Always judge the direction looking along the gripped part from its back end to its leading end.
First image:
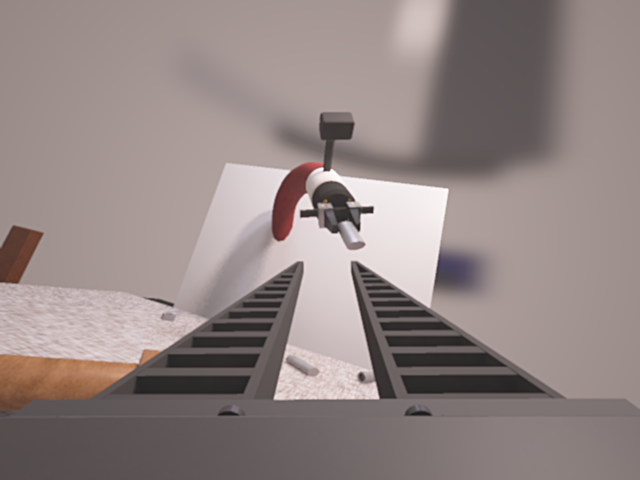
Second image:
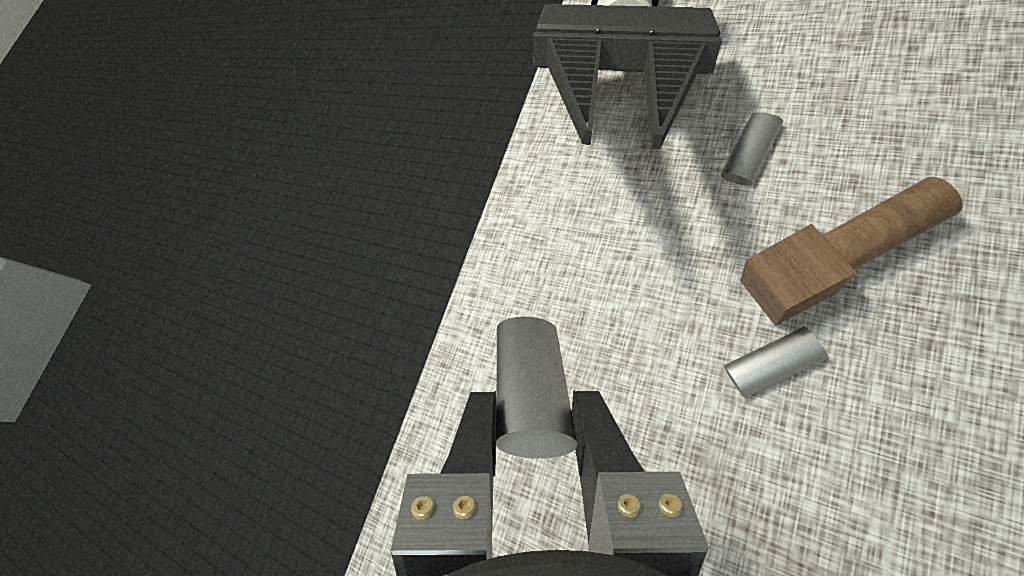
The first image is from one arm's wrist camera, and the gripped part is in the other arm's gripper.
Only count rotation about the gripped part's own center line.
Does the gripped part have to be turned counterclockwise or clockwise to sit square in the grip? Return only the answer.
counterclockwise
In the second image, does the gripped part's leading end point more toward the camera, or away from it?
away
